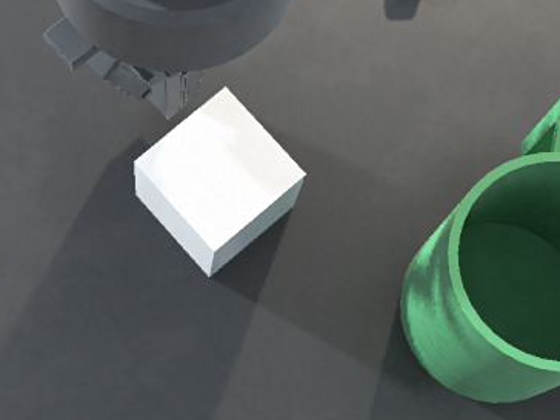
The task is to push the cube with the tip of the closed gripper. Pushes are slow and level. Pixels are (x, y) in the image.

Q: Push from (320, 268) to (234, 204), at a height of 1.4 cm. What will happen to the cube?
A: It slides along with almost no turn.
